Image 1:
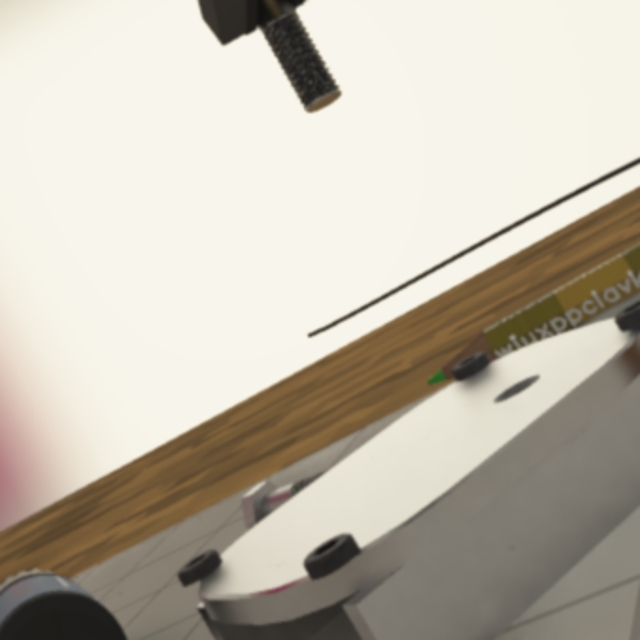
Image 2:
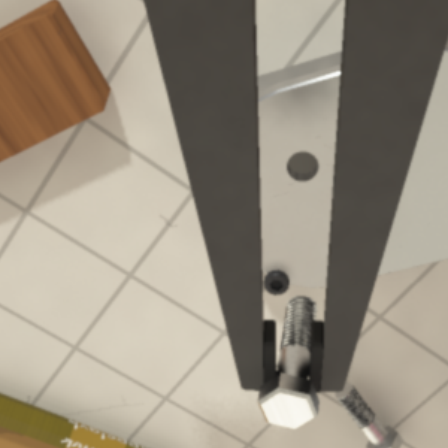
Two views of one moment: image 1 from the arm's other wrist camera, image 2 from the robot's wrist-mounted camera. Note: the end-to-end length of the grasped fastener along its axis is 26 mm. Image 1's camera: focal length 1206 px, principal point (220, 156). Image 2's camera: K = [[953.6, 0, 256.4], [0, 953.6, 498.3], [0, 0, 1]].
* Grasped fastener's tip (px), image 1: (324, 102)
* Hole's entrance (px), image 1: (516, 388)
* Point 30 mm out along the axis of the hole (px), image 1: (394, 191)
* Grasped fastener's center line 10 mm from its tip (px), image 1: (290, 42)
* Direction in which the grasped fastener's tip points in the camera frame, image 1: [0.45, 0.86, -0.25]
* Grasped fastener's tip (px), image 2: (302, 306)
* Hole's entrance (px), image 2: (302, 166)
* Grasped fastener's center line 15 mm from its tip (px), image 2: (293, 364)
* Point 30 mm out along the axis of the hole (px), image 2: (301, 241)
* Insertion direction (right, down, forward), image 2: [0.04, -0.73, 0.69]
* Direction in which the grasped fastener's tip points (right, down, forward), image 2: [0.12, -0.81, 0.58]
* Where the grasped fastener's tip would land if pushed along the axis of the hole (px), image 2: (303, 186)
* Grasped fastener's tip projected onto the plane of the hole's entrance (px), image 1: (502, 390)

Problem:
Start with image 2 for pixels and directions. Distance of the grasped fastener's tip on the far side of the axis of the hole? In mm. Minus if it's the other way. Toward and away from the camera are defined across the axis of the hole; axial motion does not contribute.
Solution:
+4.6

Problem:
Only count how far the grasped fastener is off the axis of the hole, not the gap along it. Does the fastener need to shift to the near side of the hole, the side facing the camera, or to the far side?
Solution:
near

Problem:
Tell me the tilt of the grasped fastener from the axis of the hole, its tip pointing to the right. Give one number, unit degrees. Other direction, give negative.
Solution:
+5

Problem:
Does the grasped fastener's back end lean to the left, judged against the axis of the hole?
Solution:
Yes

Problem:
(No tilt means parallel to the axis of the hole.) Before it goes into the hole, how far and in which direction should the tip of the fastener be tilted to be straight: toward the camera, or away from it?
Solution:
8° away from the camera
